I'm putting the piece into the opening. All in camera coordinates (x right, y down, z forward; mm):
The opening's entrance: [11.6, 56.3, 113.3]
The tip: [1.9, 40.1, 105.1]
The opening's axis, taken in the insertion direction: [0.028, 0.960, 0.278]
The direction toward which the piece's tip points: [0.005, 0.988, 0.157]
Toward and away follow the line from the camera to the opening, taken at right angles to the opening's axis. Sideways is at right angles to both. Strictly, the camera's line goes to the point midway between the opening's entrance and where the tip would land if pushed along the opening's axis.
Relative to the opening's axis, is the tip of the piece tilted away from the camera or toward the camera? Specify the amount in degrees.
toward, 7.2°
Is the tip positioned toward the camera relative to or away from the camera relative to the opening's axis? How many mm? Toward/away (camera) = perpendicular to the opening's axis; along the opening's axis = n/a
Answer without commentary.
toward, 4 mm
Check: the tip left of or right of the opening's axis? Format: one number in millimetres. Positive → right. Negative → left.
-9
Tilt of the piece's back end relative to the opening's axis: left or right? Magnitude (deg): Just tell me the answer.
right, 0.9°
